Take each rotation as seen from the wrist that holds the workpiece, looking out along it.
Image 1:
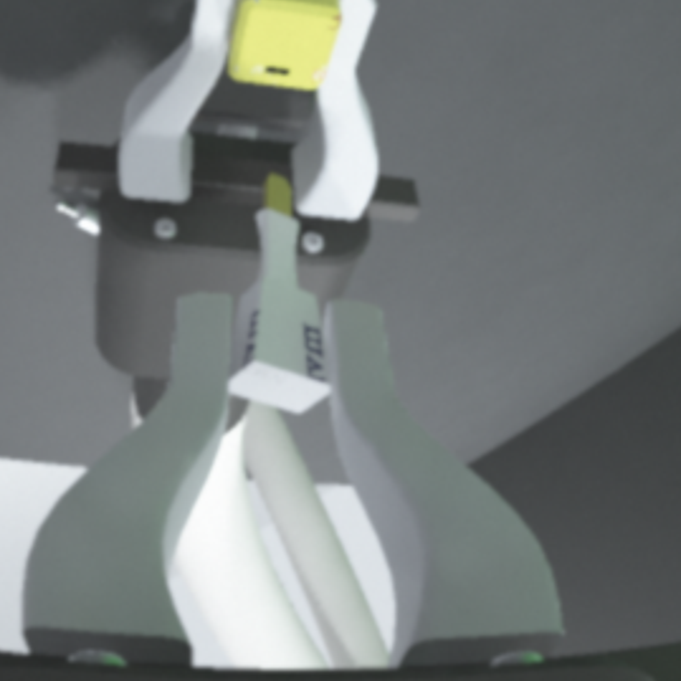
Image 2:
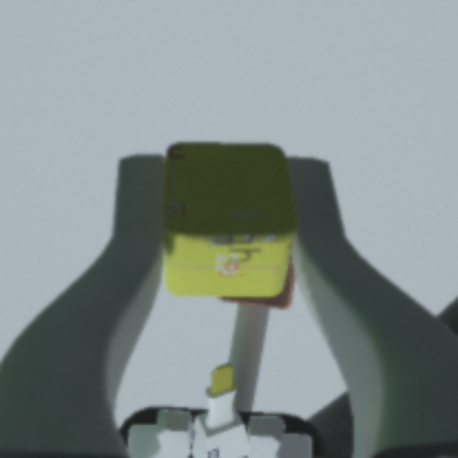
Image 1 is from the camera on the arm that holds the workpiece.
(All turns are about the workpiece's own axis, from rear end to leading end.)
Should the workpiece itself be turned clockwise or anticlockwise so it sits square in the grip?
Anticlockwise

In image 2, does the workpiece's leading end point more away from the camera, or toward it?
Toward

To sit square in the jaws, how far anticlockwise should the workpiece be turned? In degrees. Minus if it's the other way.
27
